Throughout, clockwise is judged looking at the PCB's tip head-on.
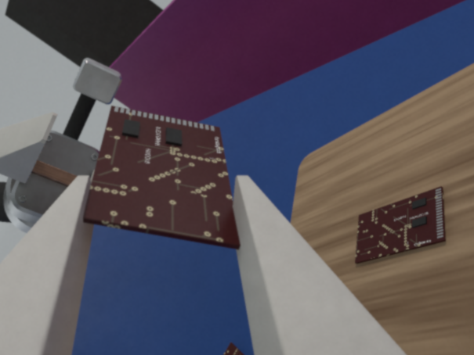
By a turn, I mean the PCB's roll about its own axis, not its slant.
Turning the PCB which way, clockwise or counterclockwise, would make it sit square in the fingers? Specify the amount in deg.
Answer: 12 deg clockwise
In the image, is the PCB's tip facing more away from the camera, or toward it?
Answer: away
